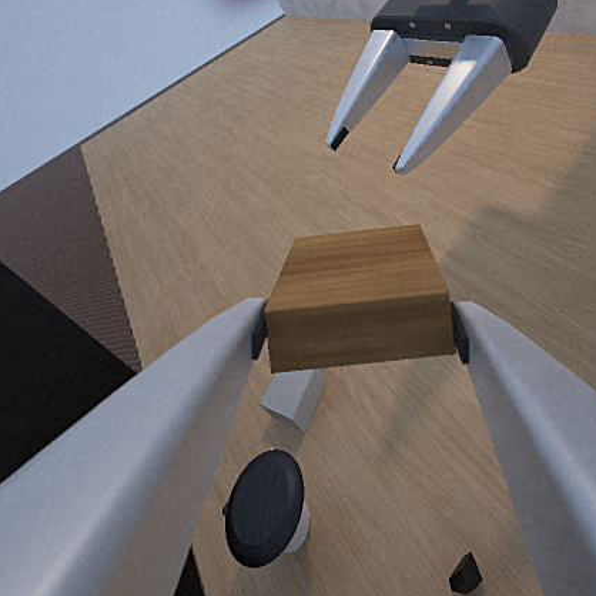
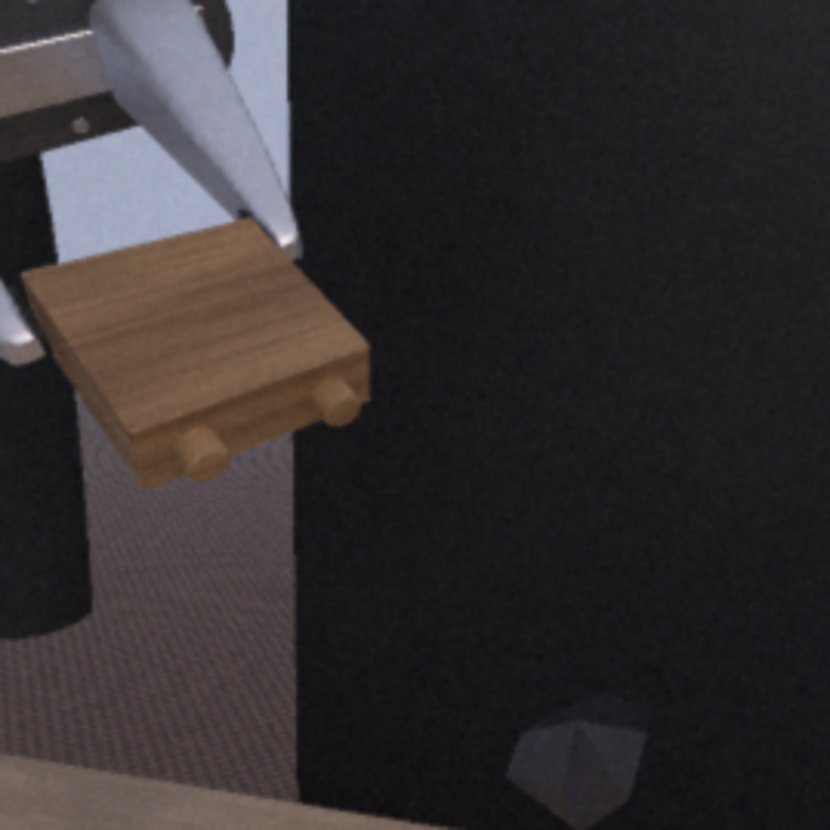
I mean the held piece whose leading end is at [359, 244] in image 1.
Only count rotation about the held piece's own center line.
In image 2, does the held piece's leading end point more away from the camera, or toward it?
Toward
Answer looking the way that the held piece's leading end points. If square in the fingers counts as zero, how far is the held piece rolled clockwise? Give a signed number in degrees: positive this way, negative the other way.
-7
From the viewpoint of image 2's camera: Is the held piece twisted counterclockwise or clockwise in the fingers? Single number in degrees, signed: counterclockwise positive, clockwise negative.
-7
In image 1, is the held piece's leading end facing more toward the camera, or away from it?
Away
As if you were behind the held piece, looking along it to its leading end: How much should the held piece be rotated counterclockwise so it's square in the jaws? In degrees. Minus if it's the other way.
-7
